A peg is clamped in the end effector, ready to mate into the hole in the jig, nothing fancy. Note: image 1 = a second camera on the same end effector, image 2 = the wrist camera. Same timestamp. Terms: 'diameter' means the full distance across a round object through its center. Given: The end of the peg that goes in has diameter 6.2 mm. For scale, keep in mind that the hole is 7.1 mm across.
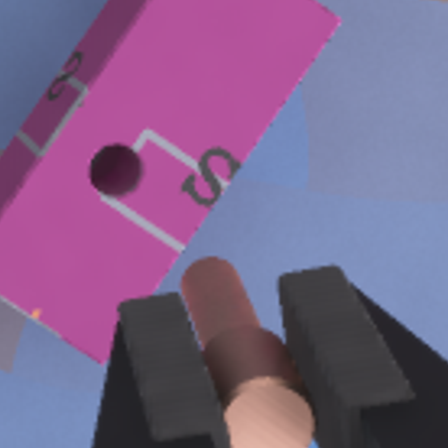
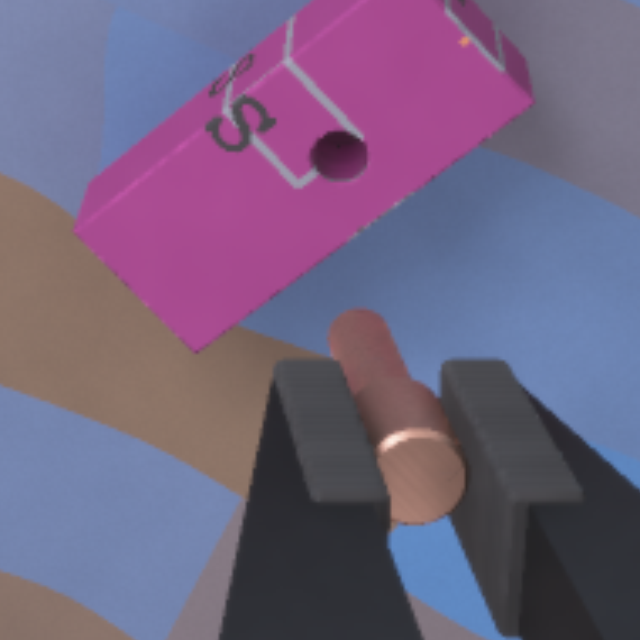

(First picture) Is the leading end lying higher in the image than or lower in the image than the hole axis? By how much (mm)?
2 mm lower
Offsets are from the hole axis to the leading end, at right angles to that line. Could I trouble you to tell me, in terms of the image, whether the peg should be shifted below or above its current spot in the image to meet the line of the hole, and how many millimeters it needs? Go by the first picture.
Above, 2 mm
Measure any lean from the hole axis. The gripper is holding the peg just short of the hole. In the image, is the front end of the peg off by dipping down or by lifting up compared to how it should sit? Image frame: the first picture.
up
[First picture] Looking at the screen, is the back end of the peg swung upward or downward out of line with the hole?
downward
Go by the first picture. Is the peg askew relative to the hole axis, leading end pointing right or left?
right
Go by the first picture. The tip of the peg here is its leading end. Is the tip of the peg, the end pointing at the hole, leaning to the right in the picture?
Yes
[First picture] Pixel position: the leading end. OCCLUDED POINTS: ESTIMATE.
(209, 281)
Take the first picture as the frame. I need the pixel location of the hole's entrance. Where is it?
(116, 170)
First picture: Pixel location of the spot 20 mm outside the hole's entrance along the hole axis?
(159, 206)
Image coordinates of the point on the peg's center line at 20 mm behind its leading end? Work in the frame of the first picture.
(245, 371)
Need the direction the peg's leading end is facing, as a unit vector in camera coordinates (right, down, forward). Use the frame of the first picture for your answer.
[0.00, -0.26, 0.96]
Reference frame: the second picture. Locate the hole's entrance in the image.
(340, 158)
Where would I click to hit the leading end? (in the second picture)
(357, 333)
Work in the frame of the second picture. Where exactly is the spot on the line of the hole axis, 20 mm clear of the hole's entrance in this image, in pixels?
(337, 232)
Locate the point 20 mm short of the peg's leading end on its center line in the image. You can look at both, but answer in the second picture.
(394, 424)
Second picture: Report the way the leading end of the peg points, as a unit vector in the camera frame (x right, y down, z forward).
[0.00, -0.26, 0.96]
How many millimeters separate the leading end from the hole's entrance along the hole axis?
45 mm
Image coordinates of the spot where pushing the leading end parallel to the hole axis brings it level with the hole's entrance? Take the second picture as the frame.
(359, 147)
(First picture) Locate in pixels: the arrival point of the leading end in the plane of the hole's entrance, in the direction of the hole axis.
(101, 186)
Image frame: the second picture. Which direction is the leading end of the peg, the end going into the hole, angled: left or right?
left
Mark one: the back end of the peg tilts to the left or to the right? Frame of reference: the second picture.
right
